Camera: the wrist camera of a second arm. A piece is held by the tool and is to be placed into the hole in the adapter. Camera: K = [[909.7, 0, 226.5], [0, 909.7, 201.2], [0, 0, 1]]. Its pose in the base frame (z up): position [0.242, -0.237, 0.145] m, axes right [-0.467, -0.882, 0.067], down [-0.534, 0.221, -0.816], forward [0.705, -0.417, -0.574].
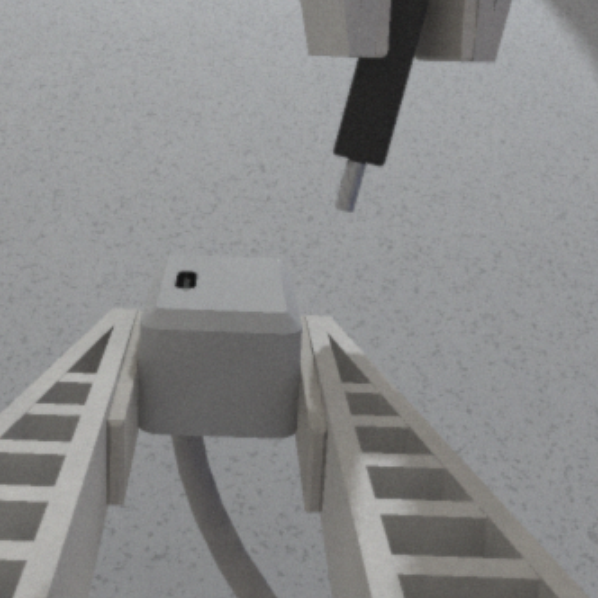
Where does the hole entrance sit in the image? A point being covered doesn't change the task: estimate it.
(186, 280)
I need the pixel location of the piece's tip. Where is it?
(343, 209)
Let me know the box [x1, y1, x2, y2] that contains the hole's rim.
[174, 271, 197, 289]
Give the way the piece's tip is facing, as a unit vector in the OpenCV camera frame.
[-0.25, 0.96, 0.07]
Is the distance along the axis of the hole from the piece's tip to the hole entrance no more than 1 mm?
No
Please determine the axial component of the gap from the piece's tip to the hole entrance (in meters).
0.0104
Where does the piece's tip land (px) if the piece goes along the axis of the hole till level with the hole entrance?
(339, 282)
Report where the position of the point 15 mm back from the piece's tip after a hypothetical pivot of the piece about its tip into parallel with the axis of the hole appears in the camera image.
(350, 100)
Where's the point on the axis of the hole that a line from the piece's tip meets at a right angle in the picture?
(188, 206)
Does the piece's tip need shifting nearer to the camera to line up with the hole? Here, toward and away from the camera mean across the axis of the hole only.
Yes
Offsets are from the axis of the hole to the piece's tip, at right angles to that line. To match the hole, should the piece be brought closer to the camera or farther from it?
Closer
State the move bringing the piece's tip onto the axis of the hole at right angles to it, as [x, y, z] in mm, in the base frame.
[9.2, 19.3, -0.2]
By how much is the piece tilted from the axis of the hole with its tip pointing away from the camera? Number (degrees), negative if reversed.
-8
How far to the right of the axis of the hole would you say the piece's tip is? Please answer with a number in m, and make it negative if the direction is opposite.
0.0212
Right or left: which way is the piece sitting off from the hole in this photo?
right
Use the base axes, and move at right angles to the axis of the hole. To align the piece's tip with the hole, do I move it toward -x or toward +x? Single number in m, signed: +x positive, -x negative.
0.0092
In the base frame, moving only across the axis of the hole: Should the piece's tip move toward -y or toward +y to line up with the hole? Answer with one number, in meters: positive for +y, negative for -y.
0.0193
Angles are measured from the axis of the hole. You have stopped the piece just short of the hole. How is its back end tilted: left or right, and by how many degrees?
Right, 12°
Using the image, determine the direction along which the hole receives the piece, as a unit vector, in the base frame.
[-0.36, 0.16, -0.92]
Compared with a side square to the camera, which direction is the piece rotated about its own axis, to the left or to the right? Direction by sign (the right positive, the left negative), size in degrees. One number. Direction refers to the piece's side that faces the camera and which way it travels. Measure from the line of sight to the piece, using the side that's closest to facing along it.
2
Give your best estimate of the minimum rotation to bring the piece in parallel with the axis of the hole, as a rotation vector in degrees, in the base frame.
[-13, -1, 5]
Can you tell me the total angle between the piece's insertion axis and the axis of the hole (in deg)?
14
